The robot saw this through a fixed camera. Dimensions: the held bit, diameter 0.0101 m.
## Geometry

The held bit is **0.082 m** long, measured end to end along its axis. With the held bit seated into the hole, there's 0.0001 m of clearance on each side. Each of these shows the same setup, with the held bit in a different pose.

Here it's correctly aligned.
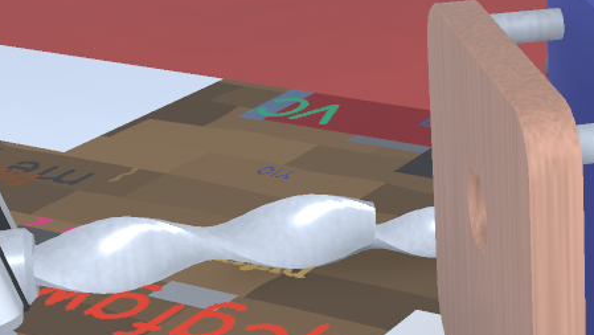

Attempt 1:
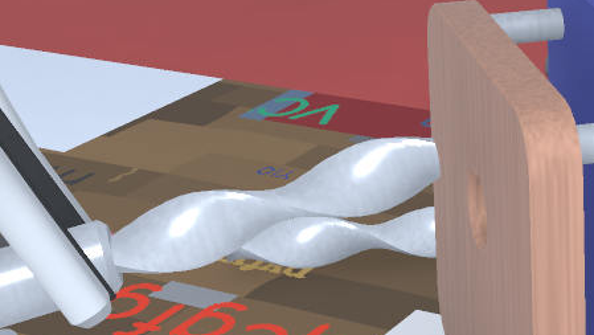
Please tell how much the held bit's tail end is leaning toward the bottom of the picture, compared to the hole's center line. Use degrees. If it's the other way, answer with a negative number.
+9.9

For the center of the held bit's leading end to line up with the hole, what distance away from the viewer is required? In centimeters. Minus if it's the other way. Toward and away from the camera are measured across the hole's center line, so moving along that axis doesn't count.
+0.29
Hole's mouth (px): [476, 209]
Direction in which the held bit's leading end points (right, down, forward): [0.94, -0.27, 0.21]
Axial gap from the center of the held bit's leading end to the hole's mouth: 0.56 cm

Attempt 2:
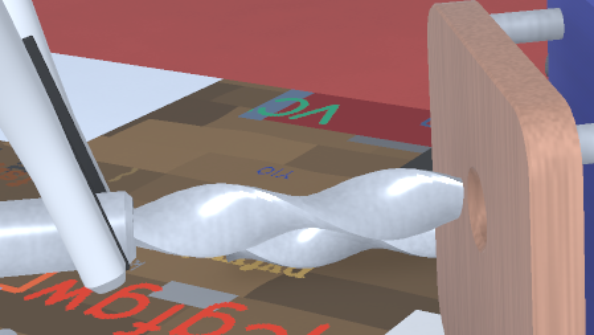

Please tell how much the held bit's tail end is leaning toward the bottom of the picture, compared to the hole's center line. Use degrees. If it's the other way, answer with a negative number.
-1.9

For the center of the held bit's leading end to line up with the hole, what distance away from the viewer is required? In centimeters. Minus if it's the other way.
-0.19
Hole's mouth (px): [476, 209]
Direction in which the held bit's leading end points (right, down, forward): [0.97, -0.06, 0.24]
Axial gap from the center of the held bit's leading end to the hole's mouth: 0.21 cm

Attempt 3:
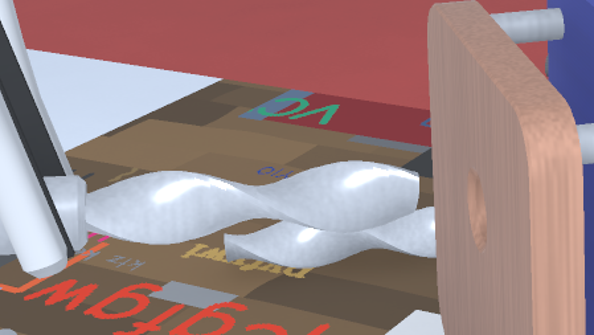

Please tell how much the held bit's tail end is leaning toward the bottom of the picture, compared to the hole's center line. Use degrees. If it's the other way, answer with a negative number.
-3.5

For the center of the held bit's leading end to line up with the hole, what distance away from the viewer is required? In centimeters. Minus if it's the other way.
-0.28
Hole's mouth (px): [476, 209]
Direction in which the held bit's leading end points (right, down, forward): [0.97, -0.03, 0.25]
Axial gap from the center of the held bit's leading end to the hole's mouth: 0.82 cm

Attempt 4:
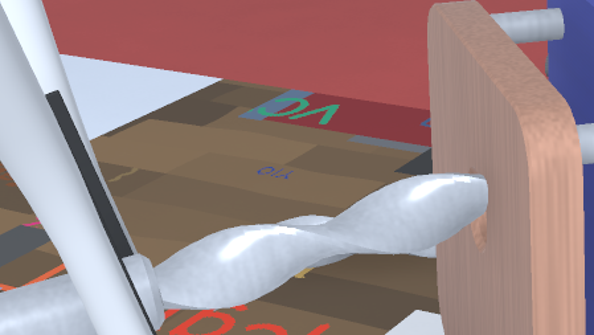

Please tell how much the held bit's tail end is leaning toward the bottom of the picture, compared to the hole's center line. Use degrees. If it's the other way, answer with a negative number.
+8.8

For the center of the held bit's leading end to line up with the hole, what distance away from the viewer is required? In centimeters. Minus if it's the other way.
+0.65
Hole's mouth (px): [476, 209]
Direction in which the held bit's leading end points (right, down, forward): [0.91, -0.23, 0.34]
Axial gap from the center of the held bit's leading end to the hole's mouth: 0.05 cm

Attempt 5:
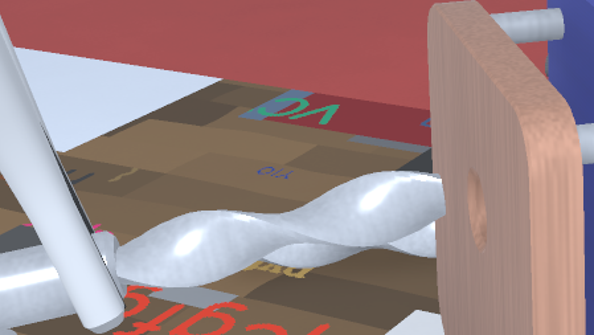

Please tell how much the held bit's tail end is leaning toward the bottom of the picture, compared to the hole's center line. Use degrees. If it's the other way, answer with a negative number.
+5.4

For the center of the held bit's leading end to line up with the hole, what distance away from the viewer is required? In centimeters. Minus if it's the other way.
+0.10
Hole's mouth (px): [476, 209]
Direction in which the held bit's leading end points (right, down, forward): [0.97, -0.20, 0.15]
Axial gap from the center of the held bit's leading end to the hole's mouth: 0.49 cm

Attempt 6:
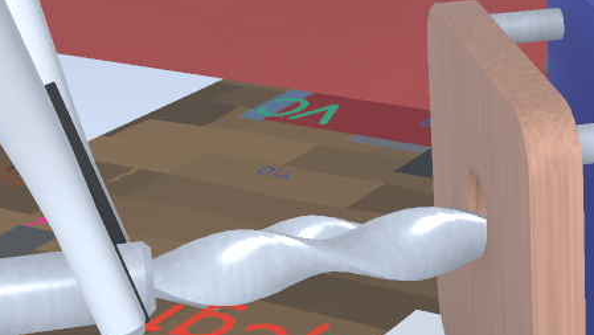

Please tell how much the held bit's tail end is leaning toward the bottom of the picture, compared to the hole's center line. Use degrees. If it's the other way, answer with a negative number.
0.0

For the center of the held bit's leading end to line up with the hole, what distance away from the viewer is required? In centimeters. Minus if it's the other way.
+0.18
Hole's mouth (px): [476, 209]
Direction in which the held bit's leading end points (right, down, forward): [0.96, -0.09, 0.26]
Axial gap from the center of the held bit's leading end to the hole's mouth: 0.02 cm

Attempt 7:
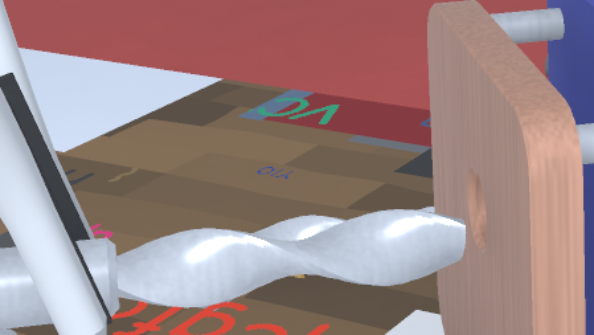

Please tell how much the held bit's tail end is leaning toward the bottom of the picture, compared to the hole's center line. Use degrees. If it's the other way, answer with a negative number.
-1.3

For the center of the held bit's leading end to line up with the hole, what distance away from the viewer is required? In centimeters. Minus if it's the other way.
+0.90
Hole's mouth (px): [476, 209]
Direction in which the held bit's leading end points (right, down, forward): [0.96, -0.06, 0.26]
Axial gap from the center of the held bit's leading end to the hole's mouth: 0.46 cm
